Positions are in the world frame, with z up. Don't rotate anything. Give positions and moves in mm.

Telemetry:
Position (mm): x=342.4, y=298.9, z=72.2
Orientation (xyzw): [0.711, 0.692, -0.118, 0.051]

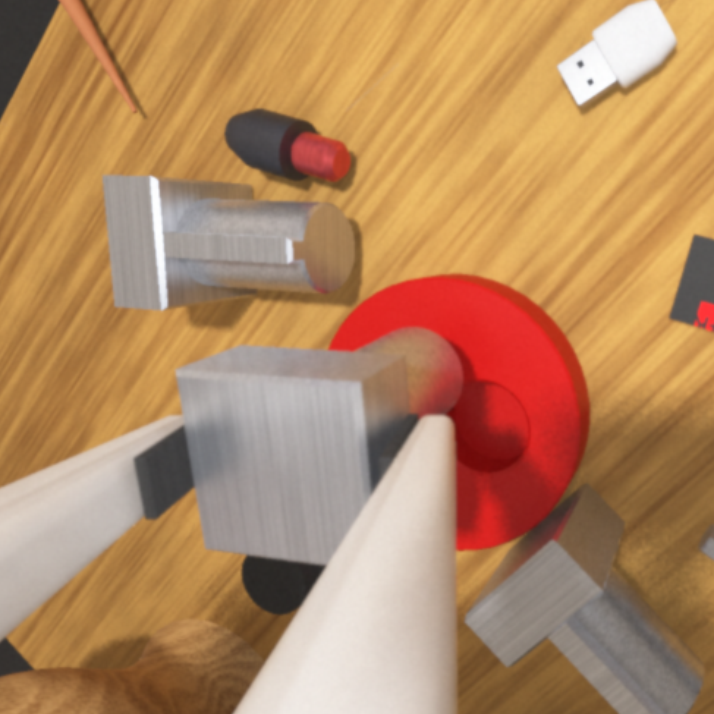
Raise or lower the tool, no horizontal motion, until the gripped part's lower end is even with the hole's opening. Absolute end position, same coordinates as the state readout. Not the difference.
x=342.4, y=298.9, z=59.1
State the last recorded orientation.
[0.711, 0.692, -0.118, 0.051]
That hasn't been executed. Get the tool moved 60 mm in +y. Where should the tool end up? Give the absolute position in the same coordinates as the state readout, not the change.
x=342.4, y=358.9, z=72.2
